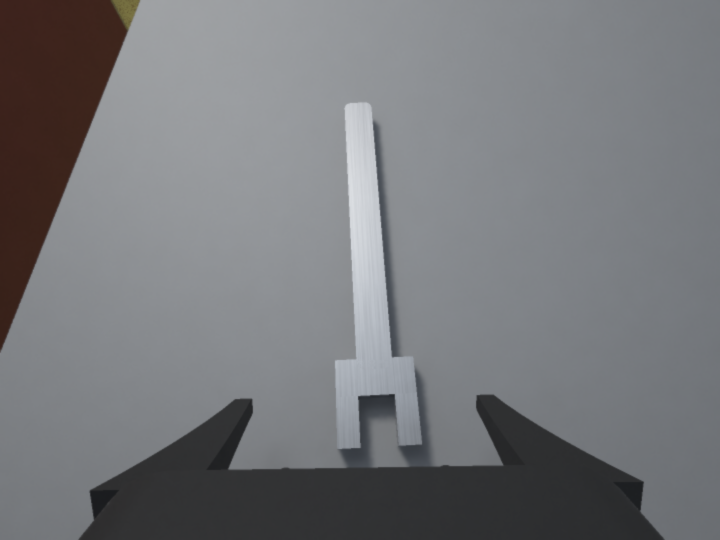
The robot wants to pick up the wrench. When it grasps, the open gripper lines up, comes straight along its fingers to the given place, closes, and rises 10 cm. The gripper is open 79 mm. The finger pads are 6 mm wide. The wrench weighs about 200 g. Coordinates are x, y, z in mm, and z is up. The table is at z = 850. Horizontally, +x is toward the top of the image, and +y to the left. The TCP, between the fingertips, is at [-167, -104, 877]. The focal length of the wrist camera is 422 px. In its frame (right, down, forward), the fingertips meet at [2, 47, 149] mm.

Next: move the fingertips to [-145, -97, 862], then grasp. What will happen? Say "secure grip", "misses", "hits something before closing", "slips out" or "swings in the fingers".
misses
